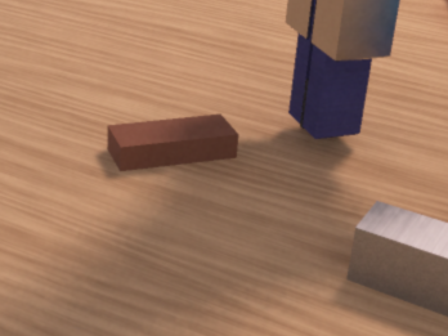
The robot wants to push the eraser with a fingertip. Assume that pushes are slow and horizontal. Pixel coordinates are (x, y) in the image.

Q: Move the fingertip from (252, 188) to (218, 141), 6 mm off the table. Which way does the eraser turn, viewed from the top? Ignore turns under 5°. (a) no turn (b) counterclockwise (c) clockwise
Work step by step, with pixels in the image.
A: In the image, it goes mostly up.
The center of mass is at (172, 141).
The push's line passes right of the center of mass.
Pushing up, right of the center of mass, turns it counterclockwise.
Answer: b
